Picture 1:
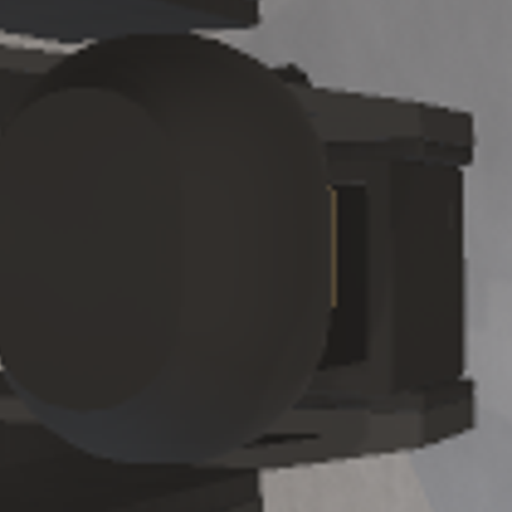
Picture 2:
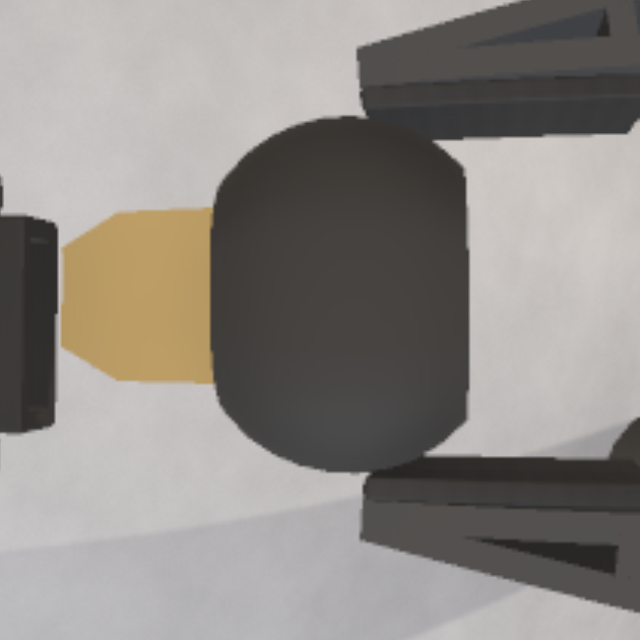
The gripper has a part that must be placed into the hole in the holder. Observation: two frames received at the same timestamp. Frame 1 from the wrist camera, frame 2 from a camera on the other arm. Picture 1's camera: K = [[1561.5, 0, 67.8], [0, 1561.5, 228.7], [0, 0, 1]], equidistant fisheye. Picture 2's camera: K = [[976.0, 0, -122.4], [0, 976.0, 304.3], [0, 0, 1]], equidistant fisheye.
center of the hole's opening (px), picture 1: (340, 277)
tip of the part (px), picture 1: (322, 248)
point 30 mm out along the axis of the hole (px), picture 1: (205, 287)
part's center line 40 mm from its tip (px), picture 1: (99, 249)
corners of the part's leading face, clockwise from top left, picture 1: (309, 193), (334, 192), (334, 303), (309, 303)
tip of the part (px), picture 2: (66, 297)
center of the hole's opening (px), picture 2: (40, 324)
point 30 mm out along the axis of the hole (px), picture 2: (311, 327)
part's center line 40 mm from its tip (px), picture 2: (440, 293)
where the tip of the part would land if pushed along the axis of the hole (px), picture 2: (38, 297)
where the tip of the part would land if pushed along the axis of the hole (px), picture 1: (334, 247)

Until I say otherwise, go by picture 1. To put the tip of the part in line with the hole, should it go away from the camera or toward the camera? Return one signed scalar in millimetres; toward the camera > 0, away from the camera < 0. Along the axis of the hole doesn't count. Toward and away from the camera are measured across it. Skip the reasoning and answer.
0

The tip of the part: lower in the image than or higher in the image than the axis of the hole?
higher

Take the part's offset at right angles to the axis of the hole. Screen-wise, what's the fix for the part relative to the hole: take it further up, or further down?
Take it further down on the screen.

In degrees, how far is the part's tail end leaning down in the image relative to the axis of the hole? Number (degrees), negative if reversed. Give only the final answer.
-1

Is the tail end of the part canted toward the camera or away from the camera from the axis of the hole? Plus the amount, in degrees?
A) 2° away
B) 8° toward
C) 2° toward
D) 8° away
A

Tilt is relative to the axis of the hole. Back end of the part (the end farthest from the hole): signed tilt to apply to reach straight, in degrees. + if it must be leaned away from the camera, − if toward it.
-2°
